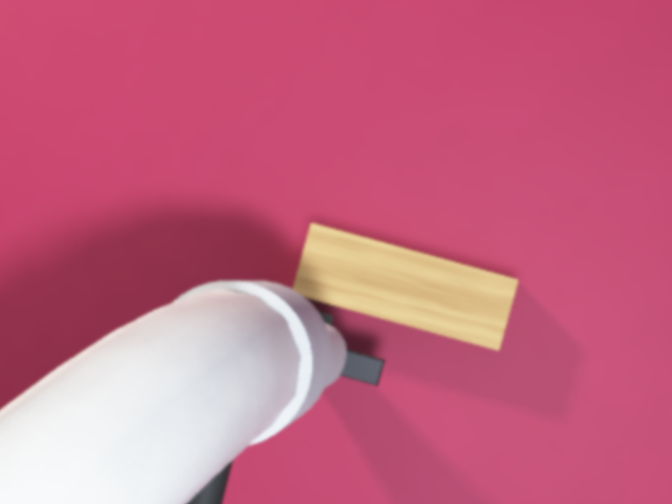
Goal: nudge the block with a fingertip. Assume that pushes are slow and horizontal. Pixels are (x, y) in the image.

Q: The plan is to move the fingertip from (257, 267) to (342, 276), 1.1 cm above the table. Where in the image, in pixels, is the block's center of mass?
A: (406, 286)

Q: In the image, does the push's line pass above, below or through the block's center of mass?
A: Through it

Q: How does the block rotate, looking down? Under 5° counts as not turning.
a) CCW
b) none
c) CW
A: b
